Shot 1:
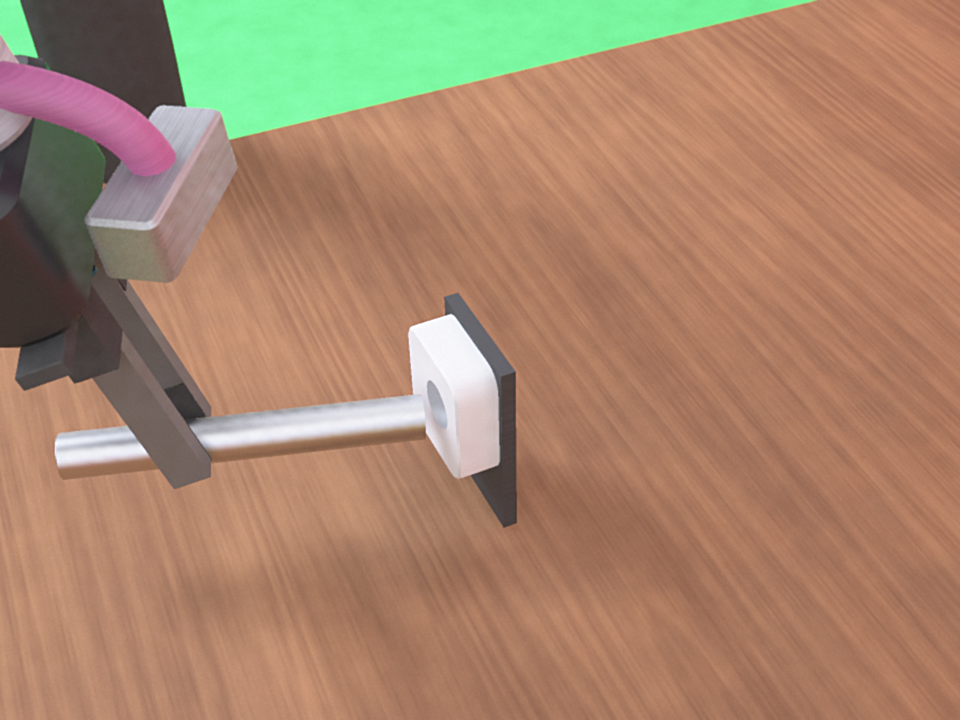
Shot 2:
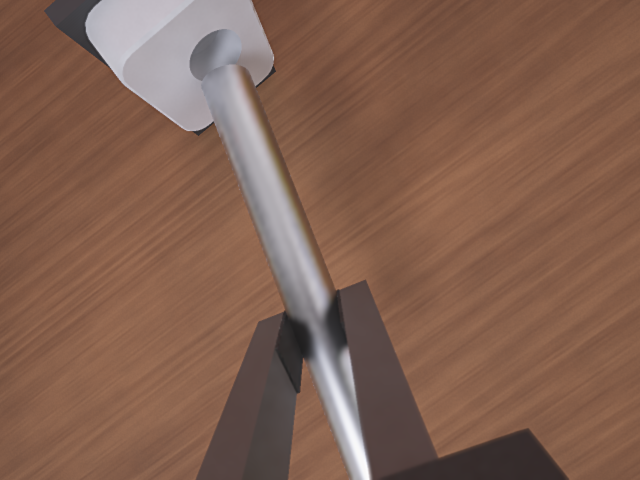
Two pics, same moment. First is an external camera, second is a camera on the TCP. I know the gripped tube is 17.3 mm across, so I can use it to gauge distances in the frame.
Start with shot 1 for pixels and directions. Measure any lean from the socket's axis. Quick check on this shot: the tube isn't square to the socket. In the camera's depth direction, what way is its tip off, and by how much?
Toward the camera, 11°
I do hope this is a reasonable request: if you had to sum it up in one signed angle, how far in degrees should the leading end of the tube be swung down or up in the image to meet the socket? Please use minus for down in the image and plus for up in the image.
+12°
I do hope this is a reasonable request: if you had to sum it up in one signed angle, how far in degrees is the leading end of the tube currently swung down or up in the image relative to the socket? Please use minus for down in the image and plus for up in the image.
-12°
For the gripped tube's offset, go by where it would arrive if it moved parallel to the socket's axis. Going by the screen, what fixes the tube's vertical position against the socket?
Bring it higher
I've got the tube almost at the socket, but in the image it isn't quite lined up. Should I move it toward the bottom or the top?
top
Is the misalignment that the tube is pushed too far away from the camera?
Yes
